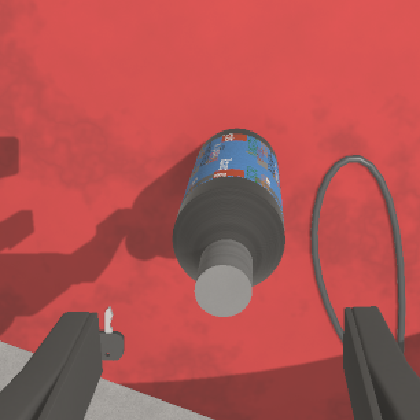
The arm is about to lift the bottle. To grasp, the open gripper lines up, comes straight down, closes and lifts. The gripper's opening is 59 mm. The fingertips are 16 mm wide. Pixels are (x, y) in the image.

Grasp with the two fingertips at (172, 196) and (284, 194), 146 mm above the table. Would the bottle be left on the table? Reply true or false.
true
